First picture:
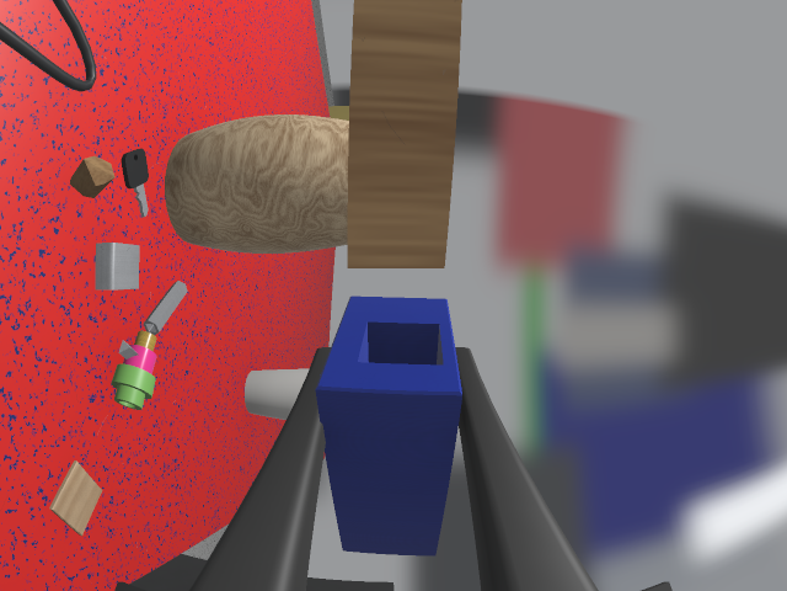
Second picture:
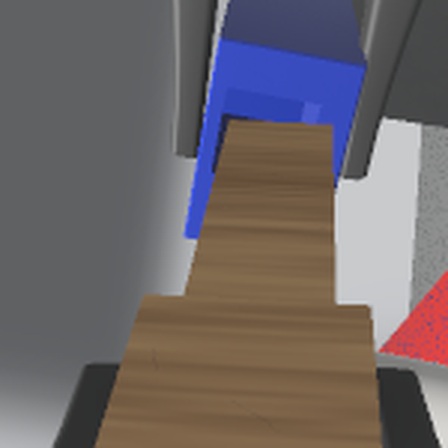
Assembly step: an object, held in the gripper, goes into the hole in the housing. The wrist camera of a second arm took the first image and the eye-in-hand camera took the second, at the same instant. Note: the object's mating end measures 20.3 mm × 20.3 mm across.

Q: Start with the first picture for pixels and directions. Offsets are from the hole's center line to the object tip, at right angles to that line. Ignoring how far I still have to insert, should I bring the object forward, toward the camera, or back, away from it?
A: I should bring it back.
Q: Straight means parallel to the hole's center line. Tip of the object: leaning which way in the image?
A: Left
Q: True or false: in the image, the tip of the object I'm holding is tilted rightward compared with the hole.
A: False
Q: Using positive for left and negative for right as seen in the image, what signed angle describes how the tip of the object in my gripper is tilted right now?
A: 2°
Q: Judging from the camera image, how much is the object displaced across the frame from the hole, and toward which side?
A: 2.8 mm toward the left
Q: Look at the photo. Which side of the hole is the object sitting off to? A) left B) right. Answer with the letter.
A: A
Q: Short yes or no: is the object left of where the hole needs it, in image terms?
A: Yes
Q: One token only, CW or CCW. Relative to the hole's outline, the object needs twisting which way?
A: CW
